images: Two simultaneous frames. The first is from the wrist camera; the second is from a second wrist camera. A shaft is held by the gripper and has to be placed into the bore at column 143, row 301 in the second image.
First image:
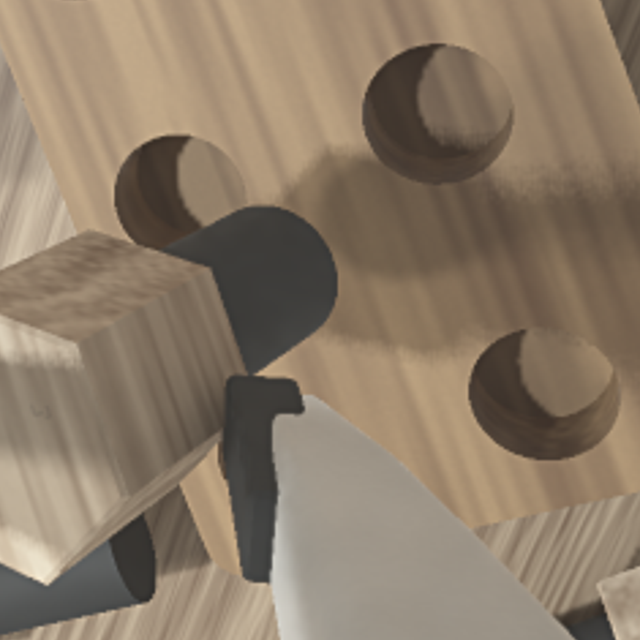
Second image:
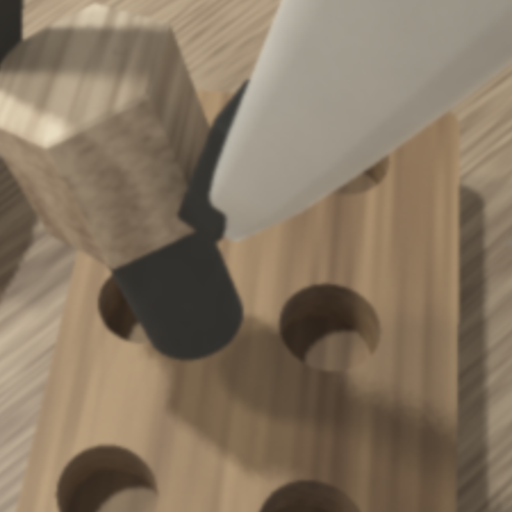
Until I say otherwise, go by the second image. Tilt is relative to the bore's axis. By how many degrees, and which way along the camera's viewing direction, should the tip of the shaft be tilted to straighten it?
10° away from the camera

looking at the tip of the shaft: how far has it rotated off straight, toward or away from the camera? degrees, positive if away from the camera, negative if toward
-10°

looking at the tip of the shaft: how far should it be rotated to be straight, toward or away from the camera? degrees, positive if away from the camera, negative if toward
+10°

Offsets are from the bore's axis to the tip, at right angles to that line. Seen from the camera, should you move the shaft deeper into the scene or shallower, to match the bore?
Deeper

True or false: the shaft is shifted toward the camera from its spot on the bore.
True

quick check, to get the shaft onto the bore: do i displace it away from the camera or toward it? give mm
away from the camera, 11.2 mm

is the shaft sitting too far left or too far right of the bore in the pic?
too far right

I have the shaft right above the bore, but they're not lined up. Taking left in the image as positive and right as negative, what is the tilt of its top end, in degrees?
13°

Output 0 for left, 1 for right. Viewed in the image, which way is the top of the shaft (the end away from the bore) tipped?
0
